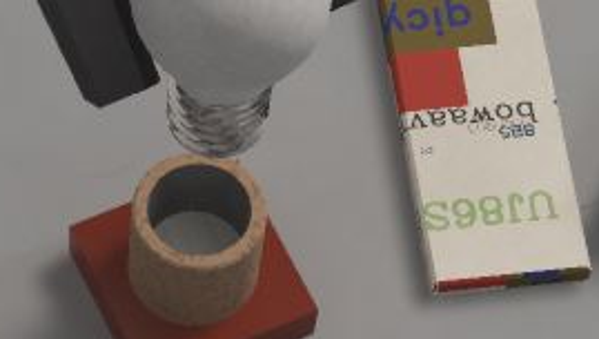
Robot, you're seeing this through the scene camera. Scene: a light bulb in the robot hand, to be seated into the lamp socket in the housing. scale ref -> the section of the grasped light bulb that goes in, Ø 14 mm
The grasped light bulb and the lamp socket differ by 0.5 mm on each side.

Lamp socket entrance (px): [199, 209]
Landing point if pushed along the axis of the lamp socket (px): [205, 218]
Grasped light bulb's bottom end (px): [216, 116]
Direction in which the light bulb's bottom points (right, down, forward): [0.01, 0.37, 0.93]
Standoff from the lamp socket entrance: 28.0 mm
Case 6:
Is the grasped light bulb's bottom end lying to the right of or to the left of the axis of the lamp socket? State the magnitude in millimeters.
Right, 1.0 mm
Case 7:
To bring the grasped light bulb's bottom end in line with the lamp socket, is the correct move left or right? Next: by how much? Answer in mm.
Left, 1.0 mm
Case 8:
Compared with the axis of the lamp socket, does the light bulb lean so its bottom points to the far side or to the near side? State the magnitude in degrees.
0.0°
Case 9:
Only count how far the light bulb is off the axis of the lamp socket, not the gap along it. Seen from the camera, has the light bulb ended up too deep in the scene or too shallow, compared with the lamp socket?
Too shallow
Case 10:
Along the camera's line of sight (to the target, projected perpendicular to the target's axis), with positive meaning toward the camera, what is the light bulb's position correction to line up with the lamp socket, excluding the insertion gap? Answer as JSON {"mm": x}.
{"mm": -1.3}
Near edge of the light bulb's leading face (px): [212, 159]
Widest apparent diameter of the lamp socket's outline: 105 px
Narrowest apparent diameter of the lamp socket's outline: 91 px
